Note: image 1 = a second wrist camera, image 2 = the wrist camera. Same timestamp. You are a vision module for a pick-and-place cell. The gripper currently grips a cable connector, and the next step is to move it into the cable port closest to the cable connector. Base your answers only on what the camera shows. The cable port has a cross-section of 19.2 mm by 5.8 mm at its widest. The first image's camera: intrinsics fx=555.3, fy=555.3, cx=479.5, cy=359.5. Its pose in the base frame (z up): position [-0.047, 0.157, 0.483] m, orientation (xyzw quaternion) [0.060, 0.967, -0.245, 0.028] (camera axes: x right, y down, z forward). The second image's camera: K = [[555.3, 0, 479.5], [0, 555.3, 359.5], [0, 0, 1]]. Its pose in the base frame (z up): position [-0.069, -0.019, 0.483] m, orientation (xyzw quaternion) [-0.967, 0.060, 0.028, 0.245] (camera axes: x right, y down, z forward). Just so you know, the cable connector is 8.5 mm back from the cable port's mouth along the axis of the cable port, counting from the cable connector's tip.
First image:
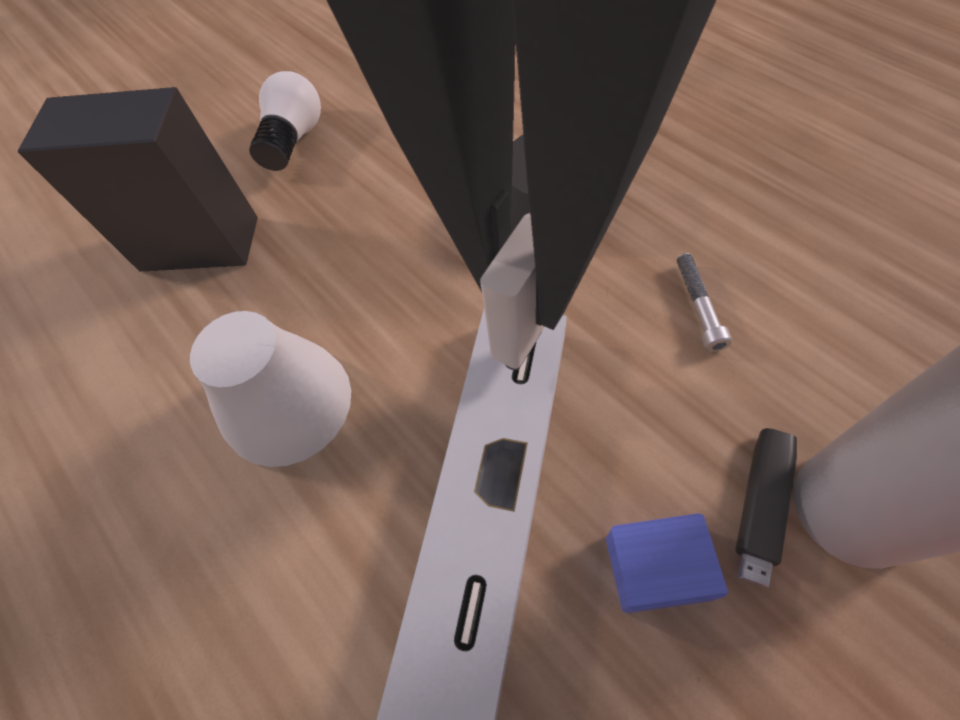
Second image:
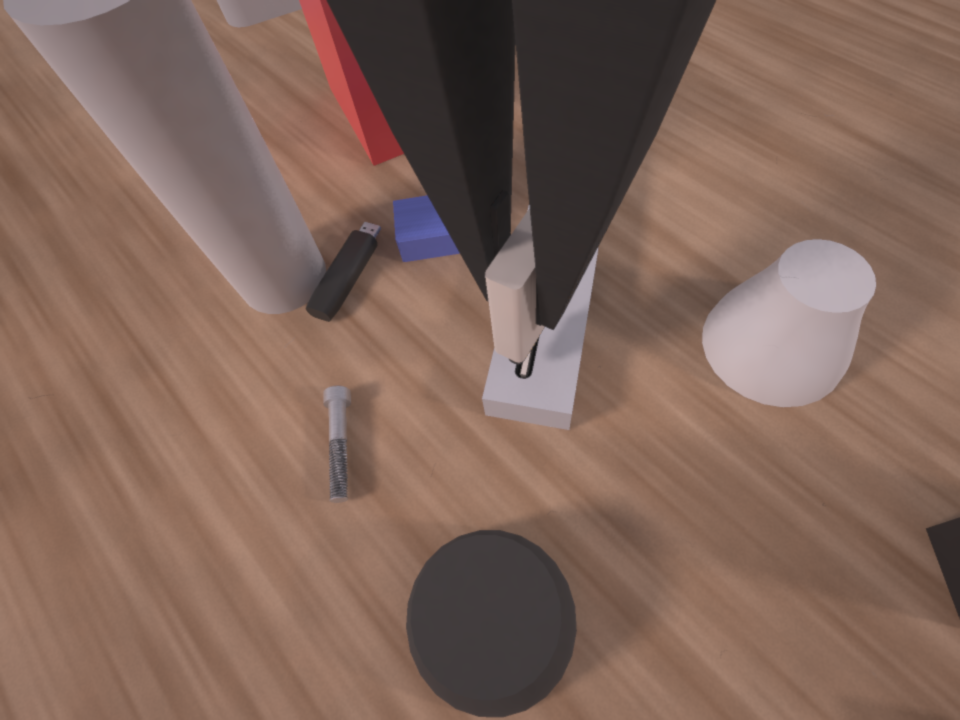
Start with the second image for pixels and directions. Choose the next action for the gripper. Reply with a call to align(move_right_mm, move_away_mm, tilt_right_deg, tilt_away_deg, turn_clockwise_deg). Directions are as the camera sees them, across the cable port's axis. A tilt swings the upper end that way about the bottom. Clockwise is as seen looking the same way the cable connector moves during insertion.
align(0.0, 0.0, 0, 0, -18)
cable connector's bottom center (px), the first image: (523, 346)
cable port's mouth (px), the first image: (524, 358)
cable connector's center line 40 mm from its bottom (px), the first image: (521, 269)
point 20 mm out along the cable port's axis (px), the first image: (523, 327)
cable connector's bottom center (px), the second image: (527, 340)
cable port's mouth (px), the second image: (527, 353)
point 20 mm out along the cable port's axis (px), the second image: (526, 321)
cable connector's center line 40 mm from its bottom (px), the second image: (525, 262)
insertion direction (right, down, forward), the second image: [0.08, 0.47, 0.88]
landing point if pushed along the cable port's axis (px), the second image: (527, 353)
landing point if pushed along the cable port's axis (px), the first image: (524, 358)
